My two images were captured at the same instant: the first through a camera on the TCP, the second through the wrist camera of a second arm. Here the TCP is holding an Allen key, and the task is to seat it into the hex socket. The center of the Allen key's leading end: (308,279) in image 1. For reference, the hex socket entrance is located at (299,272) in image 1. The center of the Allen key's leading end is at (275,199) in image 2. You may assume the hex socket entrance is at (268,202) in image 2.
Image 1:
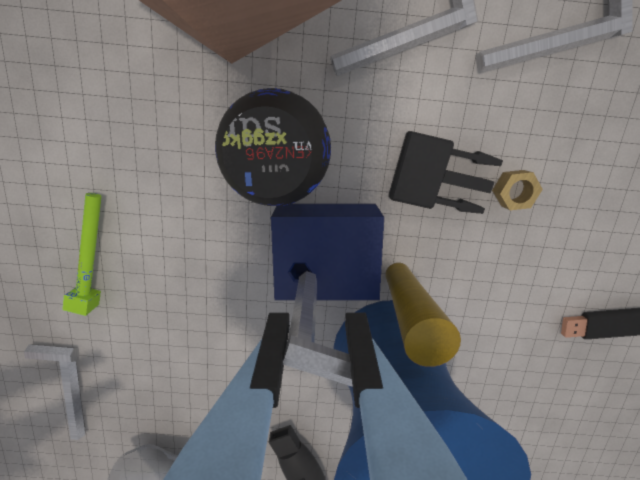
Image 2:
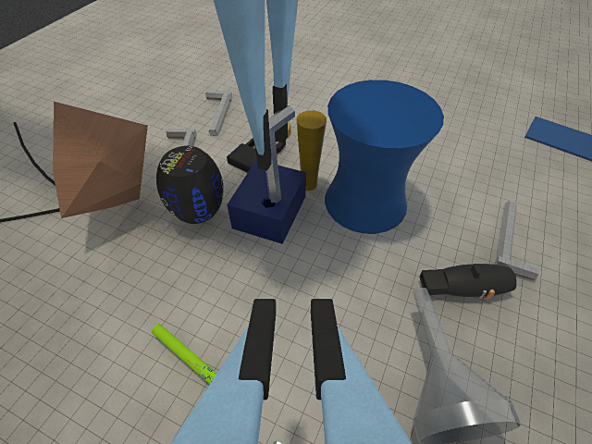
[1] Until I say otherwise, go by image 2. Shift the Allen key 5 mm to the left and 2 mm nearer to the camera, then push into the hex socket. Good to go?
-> No. Tilt the Allen key's back end 3° to the right, pivoting on its leading end. Twist it 20° anticlockwise, as seen from its back end. Then make that move, and slide it straight in.
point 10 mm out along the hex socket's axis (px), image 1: (298,280)
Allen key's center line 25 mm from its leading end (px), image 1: (305,300)
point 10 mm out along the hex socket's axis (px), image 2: (268,193)
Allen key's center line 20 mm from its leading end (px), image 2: (273,180)
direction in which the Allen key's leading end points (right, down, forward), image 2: [0.04, 0.64, 0.77]
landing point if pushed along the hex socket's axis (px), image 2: (275,199)
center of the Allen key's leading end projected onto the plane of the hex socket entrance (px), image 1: (308,279)
